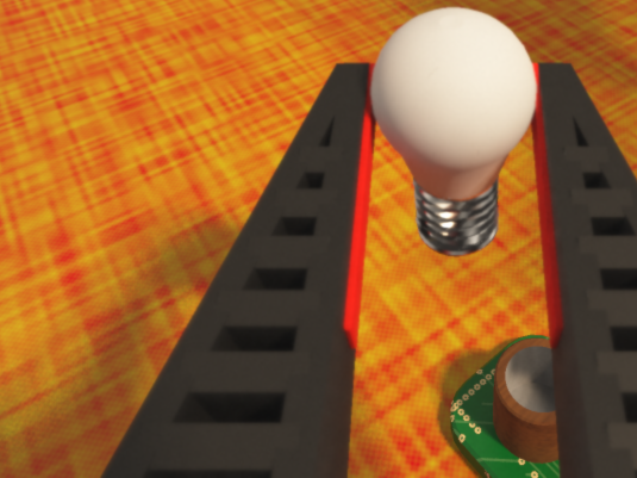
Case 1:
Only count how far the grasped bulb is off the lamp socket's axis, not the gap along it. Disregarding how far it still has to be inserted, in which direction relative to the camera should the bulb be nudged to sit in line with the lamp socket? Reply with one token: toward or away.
away
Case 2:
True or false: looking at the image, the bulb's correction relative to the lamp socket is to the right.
True
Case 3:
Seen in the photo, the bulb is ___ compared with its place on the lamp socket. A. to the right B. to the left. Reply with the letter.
B
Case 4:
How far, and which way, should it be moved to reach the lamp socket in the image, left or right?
14.5 mm right
